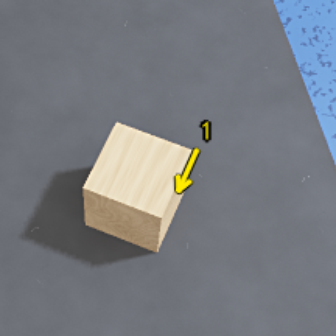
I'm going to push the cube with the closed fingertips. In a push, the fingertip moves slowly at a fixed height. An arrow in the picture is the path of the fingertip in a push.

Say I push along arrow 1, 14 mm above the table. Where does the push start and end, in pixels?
From (196, 150) to (178, 190)

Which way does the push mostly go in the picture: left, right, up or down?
down

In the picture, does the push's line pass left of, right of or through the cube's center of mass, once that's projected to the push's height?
Right of it

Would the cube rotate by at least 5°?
Yes
